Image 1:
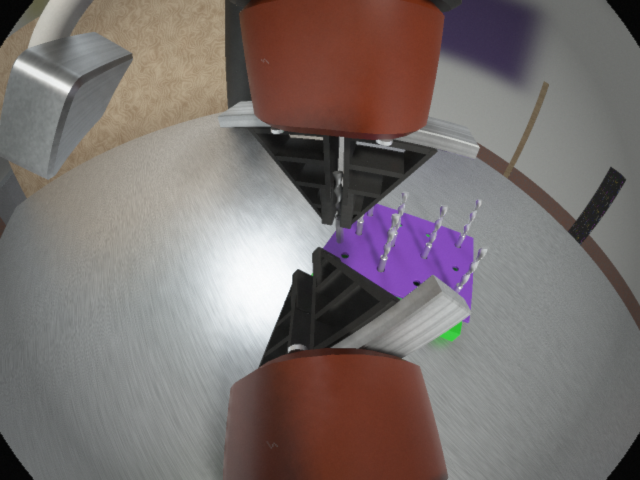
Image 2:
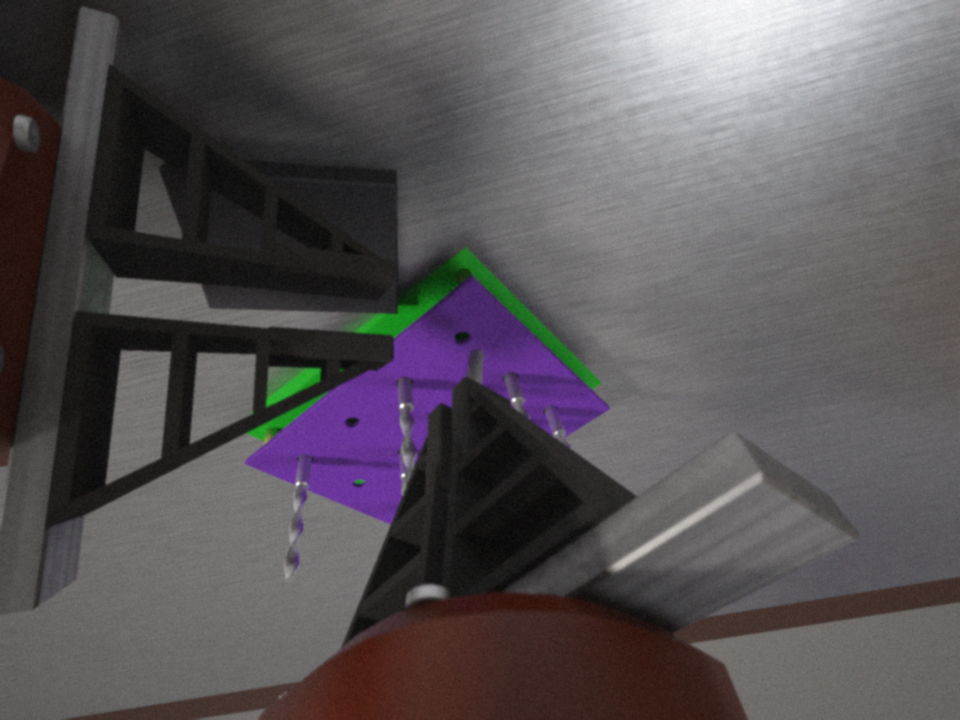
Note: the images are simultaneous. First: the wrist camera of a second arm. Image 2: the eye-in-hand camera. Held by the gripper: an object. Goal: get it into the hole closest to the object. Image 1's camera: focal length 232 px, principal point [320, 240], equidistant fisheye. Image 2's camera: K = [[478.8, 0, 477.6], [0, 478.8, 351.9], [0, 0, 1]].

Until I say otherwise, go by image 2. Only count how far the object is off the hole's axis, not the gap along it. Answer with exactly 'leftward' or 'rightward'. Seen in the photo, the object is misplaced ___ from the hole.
rightward

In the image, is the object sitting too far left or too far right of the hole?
Right

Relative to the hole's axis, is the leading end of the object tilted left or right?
Right

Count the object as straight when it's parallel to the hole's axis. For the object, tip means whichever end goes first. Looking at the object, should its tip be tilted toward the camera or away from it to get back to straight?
toward

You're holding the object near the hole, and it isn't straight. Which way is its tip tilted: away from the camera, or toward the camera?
away

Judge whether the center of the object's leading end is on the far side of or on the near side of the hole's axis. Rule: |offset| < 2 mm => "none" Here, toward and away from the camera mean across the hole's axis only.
Near side

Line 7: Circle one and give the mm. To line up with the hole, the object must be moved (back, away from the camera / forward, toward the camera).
Back, away from the camera, 3.1 mm
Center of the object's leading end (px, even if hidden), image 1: [340, 240]
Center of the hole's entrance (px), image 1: [345, 255]
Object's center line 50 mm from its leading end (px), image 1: [338, 187]
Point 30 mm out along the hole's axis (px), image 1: [348, 220]
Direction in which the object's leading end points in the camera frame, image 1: [0.09, 0.50, 0.86]
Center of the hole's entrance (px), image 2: [462, 338]
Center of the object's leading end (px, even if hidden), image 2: [476, 355]
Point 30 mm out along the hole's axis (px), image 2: [478, 407]
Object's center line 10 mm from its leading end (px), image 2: [474, 373]
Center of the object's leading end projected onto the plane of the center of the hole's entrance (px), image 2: [470, 329]
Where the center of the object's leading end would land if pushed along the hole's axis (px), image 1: [338, 254]
